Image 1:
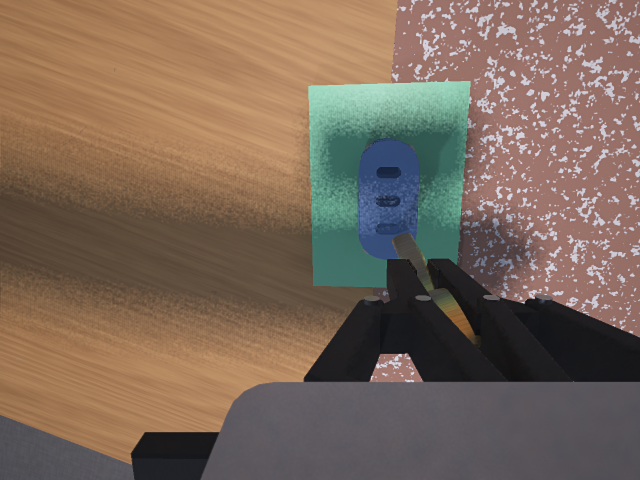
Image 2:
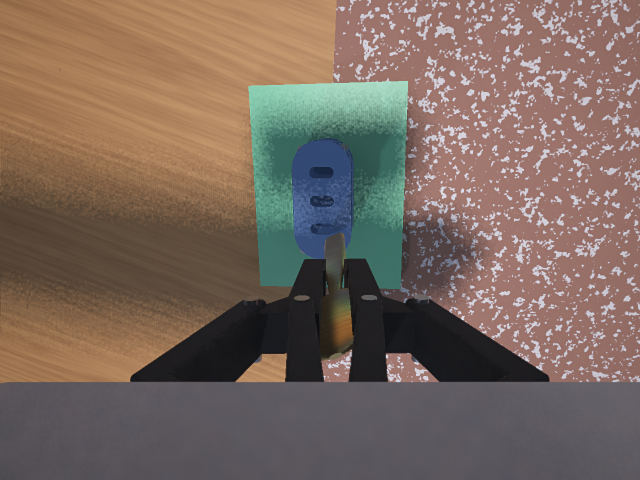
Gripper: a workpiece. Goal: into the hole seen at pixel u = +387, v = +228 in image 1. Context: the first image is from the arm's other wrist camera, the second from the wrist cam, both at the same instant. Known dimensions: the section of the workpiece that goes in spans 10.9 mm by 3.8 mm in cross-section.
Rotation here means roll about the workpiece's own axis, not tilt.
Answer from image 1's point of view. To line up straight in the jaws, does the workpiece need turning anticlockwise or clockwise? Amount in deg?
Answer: Clockwise, 24°

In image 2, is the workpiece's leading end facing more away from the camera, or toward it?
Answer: Away
